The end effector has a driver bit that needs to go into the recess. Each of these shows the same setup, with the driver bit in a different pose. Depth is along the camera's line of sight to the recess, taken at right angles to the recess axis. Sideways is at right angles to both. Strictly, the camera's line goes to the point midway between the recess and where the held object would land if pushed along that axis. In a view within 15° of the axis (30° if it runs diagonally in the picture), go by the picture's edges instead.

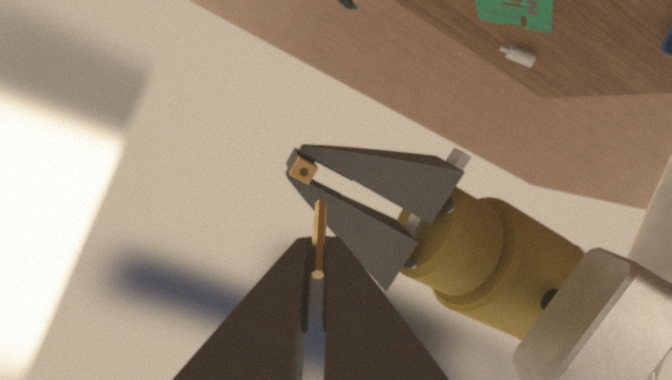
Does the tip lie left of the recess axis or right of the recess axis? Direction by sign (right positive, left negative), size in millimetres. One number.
0.9
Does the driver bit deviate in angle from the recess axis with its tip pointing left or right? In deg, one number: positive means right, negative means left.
15.7
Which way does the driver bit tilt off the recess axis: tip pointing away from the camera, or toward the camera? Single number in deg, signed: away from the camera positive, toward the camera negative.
-12.1
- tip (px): (321, 203)

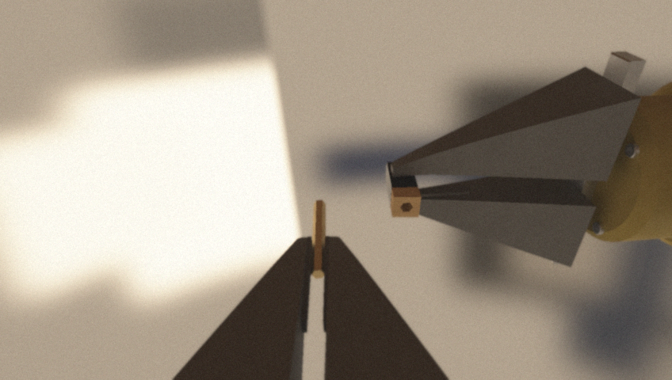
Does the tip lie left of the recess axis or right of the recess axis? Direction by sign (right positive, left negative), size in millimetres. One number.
-29.2
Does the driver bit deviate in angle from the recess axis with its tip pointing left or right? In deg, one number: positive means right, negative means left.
-1.0
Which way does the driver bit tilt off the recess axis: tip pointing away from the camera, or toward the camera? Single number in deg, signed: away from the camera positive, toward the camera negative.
0.1
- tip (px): (319, 203)

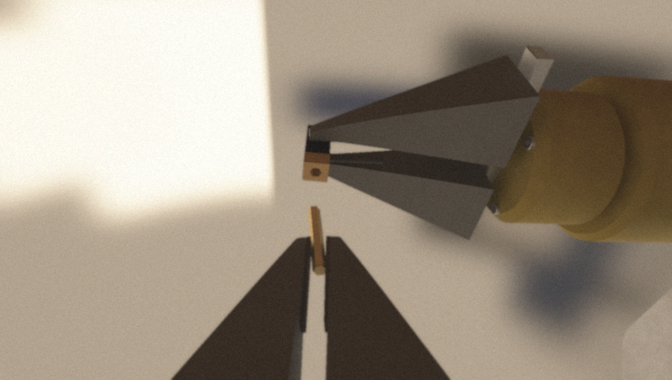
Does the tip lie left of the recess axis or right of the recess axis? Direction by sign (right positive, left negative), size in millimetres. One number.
0.5
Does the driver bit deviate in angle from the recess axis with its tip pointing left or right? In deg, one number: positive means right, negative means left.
-5.0
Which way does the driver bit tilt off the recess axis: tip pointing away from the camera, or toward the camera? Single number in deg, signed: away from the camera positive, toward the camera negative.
15.8
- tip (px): (313, 210)

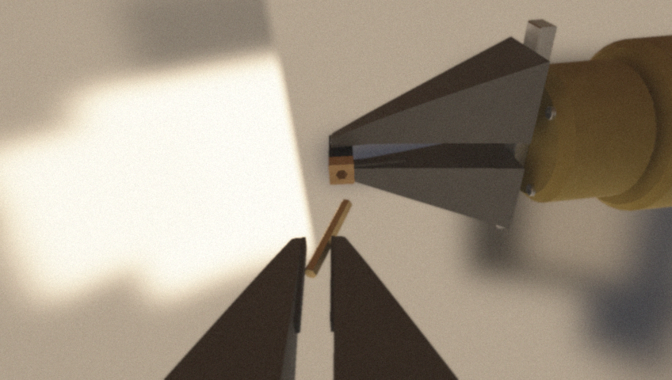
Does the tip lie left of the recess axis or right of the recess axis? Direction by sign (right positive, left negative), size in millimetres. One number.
1.5
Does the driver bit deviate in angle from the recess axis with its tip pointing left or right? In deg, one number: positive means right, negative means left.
19.5
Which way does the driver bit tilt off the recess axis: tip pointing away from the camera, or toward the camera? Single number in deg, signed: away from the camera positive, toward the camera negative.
-1.1
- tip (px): (346, 203)

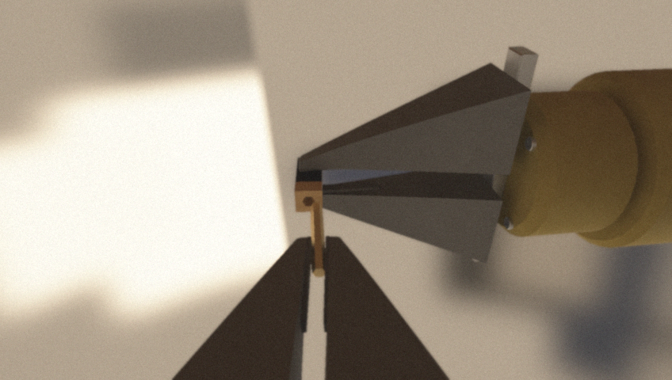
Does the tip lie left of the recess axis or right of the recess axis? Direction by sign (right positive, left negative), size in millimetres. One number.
2.7
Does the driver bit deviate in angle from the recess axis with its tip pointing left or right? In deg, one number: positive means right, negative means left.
-1.8
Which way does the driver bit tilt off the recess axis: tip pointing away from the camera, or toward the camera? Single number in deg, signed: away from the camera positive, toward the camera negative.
2.0
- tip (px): (316, 206)

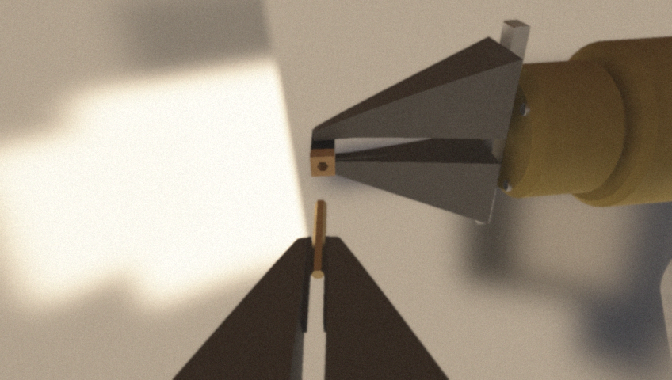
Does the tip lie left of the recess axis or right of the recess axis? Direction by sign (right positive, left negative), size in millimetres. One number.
0.0
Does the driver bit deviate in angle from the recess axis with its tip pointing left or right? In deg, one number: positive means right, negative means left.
0.0
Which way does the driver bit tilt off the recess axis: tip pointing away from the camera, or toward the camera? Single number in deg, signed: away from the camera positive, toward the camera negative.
0.0
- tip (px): (321, 203)
